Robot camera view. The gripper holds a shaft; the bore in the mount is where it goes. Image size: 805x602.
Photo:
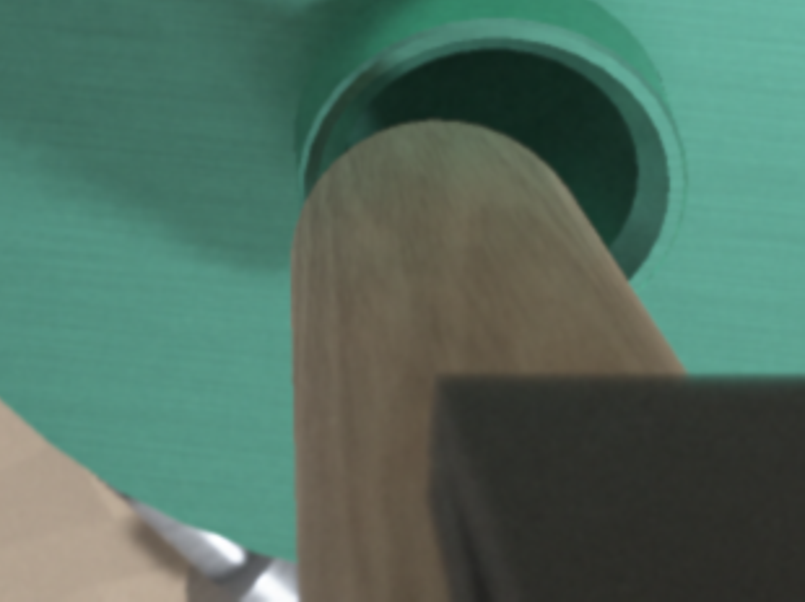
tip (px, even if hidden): [439, 266]
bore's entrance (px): [492, 191]
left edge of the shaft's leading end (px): [318, 284]
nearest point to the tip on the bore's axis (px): [499, 225]
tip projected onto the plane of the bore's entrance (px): [433, 231]
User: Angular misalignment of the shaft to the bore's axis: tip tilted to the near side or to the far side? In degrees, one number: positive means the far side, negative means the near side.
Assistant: +22
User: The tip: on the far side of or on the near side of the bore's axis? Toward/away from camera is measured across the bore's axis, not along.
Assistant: far side
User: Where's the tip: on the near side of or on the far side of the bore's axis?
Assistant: far side
